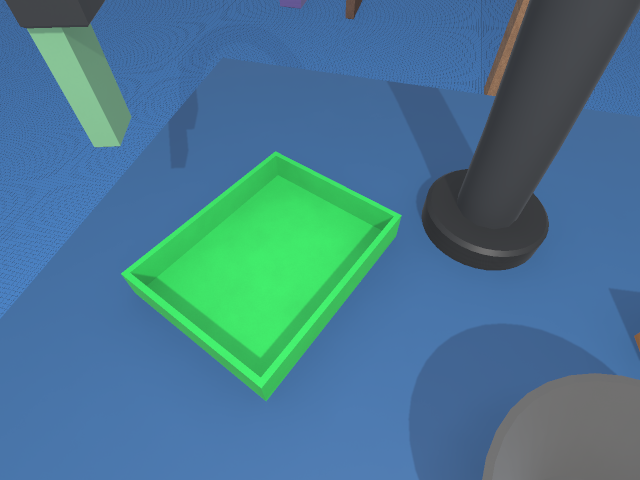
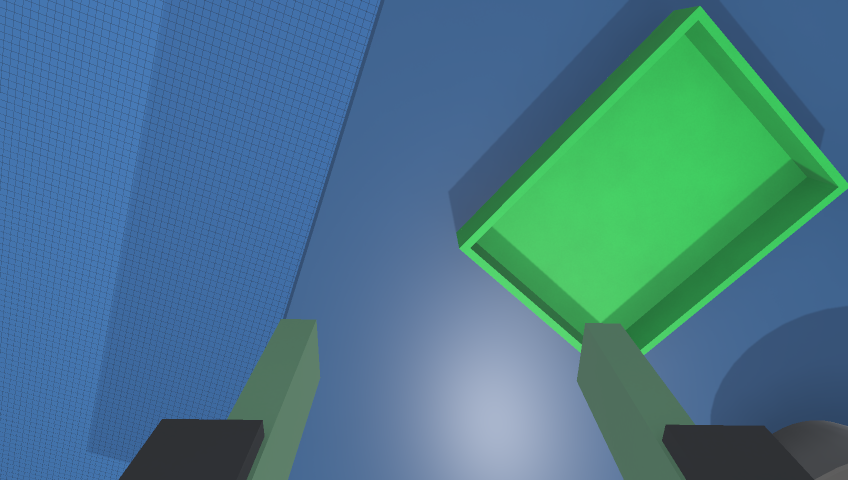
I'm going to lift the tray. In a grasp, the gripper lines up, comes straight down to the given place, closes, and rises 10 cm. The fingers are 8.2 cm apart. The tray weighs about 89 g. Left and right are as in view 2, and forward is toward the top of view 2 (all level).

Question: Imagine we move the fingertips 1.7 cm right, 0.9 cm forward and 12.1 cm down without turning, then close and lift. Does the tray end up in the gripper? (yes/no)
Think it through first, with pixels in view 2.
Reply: Open fingertips: (393, 209) and (546, 211)
Their height above the table: 0.5 cm
Way in: clear.
The fingers overlap it by 1.9 cm from their tips.
Width at the pads: 2.4 cm
Once gripped, the pads press on it head-on.
Weight: about 89 g
Center of mass: (636, 208), 8.0 cm horizontally from the middle of where it's gripped
The pads can hold that.
Answer: yes
